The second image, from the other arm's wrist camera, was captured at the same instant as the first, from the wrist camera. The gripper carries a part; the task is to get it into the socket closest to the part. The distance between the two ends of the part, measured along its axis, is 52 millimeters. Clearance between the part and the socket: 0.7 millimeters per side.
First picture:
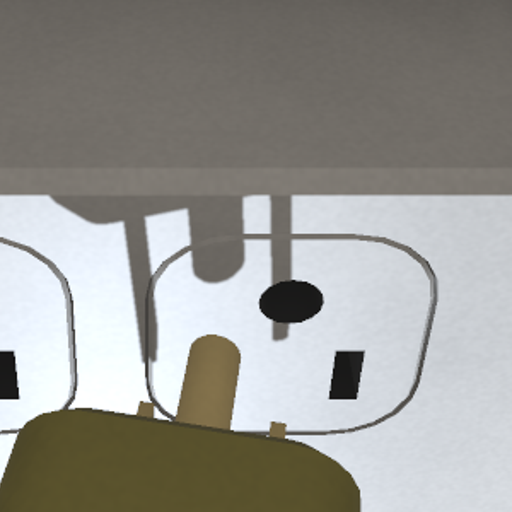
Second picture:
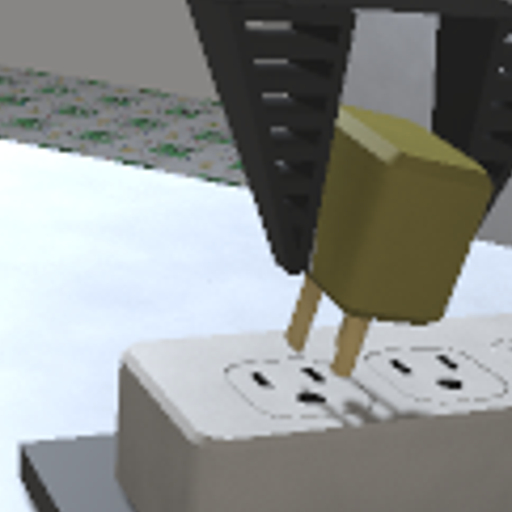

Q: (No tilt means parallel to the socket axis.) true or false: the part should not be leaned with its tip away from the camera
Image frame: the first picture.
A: true
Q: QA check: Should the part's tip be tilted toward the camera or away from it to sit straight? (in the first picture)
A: The tip should be tilted 7.3° toward the camera.
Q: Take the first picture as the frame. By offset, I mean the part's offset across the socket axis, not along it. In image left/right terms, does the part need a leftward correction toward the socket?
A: No
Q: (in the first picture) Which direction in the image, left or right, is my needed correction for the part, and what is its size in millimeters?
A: Right, 7 mm
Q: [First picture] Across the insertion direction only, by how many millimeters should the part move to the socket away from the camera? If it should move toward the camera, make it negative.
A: -1 mm
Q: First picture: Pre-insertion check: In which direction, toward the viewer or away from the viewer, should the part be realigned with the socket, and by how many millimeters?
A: Toward the viewer, 1 mm
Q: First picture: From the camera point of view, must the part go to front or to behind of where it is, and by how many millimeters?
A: To front, 1 mm
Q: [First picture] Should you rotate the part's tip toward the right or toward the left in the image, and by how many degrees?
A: Toward the left, 9.8°
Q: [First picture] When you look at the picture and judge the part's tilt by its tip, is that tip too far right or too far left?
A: The tip is too far right.
